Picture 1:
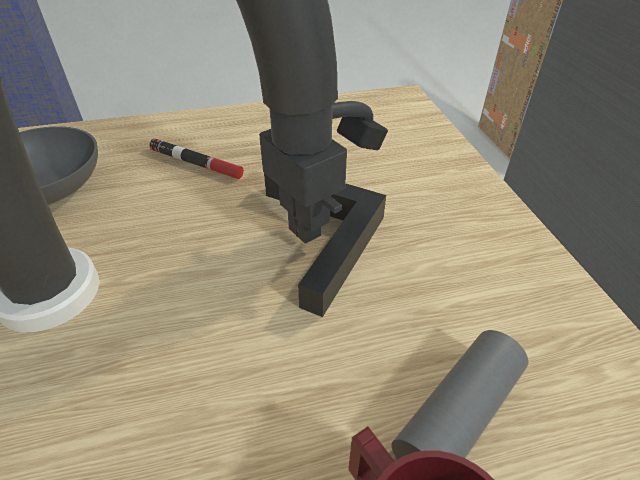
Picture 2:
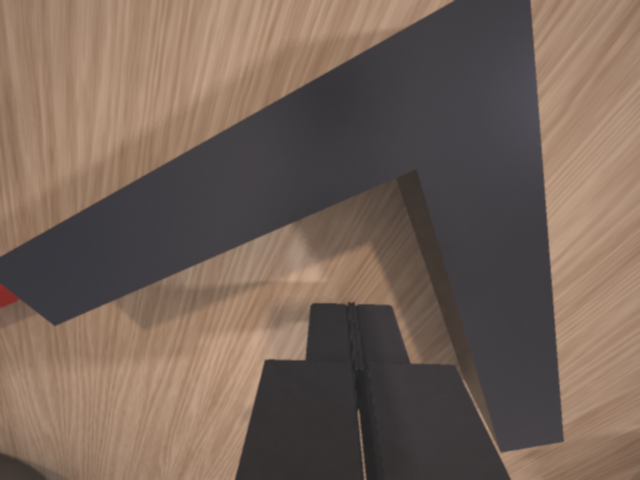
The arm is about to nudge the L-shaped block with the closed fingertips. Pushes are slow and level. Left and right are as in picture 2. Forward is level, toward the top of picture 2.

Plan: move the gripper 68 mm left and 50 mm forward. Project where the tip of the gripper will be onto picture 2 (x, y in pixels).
(132, 195)

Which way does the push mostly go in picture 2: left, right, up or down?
left

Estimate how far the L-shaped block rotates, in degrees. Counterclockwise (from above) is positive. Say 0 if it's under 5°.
-18

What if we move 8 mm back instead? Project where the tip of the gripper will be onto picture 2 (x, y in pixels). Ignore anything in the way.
(348, 337)
